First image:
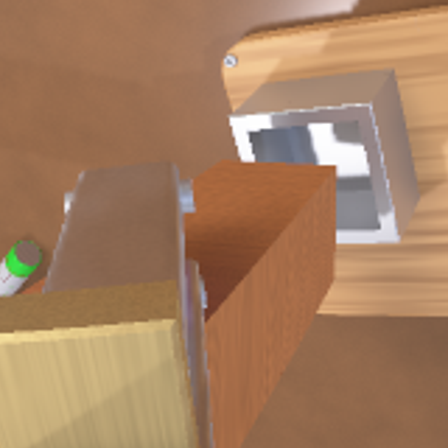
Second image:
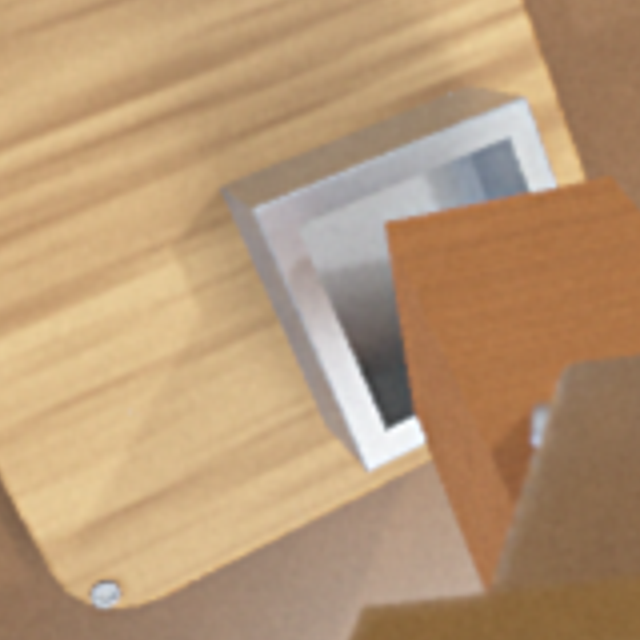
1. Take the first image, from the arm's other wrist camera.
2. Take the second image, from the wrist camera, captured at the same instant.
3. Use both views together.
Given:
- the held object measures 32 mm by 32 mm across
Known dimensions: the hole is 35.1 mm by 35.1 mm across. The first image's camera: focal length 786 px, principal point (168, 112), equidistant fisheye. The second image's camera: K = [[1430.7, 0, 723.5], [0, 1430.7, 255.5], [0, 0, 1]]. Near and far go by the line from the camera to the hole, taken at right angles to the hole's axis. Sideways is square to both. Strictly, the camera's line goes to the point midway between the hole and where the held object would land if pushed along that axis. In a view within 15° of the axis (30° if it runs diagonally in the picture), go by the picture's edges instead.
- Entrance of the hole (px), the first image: (314, 180)
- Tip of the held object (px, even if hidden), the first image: (279, 218)
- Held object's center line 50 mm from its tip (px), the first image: (220, 283)
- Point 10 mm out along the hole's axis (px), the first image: (302, 196)
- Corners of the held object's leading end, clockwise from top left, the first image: (227, 163), (333, 168), (331, 273), (229, 264)
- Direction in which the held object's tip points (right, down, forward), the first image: [0.38, -0.16, 0.91]
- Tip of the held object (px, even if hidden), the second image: (510, 295)
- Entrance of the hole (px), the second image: (447, 283)
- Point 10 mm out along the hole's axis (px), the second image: (469, 295)
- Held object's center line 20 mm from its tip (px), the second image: (549, 363)
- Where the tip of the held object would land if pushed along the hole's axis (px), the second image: (463, 270)
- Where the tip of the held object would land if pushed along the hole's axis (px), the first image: (305, 183)

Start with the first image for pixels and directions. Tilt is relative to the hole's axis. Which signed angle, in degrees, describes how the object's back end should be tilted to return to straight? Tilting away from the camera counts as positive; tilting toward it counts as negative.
+16°

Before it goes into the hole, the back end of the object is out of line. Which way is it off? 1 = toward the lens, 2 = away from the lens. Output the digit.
1

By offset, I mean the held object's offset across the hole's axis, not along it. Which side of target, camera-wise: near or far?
Far.

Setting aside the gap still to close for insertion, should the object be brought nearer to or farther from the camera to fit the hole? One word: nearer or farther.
nearer

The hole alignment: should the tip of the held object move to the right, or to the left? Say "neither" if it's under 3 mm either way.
neither

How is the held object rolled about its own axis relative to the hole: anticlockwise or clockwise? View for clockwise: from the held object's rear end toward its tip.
Clockwise
